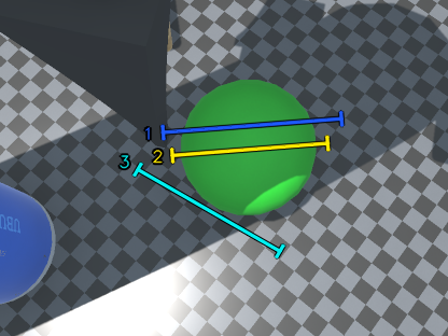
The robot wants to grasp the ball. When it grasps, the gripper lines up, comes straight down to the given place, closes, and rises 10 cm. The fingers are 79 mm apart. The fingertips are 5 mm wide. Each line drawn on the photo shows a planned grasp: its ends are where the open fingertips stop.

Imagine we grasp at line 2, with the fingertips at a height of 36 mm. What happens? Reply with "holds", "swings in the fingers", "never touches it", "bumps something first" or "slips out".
holds
